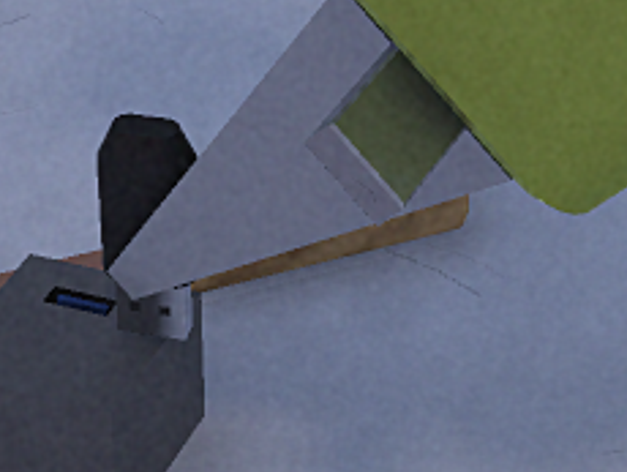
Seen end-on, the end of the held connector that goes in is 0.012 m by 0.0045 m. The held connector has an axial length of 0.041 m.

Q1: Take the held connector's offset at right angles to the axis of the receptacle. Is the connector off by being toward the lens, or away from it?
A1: Toward the lens, 12.9 mm.
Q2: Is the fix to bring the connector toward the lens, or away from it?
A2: Away from the lens, 12.9 mm.
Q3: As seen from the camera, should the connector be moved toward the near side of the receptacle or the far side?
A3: far
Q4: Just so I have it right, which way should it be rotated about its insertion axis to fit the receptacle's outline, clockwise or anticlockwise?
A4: Clockwise
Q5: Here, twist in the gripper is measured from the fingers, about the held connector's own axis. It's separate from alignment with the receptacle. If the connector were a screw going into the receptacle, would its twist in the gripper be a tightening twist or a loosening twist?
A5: It would be a loosening twist of 11 degrees.
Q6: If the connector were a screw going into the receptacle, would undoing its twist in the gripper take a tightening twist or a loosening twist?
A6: It would take a tightening twist of 11 degrees.
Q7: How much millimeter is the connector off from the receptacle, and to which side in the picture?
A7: 12.5 mm to the right
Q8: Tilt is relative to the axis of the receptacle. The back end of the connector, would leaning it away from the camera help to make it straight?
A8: Yes
